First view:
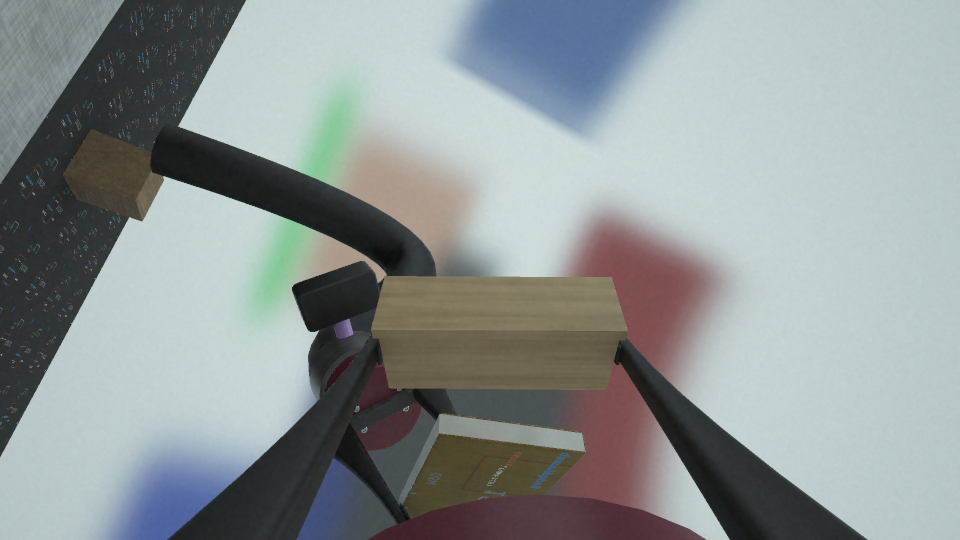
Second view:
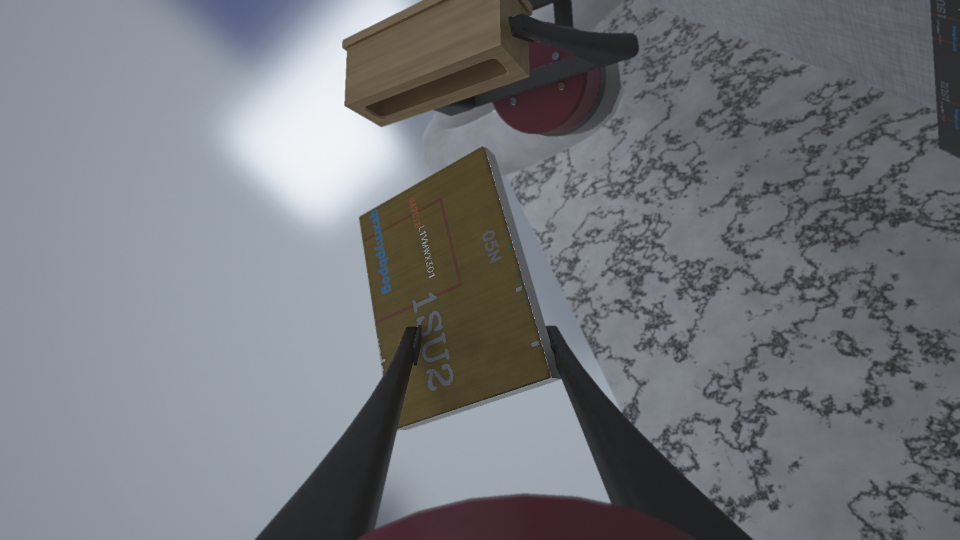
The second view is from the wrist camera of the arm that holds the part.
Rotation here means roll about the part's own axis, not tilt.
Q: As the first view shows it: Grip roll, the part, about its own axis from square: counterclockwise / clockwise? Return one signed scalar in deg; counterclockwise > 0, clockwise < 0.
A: -32
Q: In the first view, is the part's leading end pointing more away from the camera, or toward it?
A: Toward
